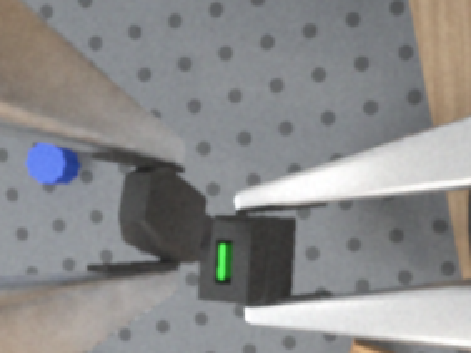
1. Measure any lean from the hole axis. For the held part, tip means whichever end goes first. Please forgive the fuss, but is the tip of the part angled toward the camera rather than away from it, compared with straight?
No
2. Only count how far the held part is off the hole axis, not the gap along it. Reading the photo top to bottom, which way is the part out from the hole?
Toward the top
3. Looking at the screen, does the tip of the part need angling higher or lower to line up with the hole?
Higher
